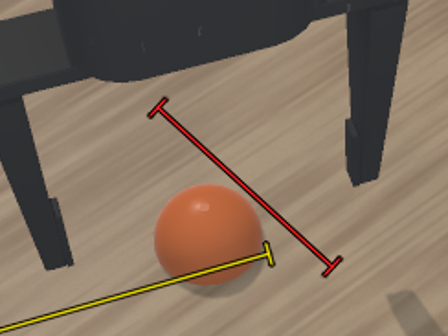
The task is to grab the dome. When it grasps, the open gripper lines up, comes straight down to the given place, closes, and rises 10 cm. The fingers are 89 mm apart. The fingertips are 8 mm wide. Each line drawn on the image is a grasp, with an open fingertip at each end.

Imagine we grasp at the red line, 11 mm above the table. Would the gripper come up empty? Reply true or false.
true
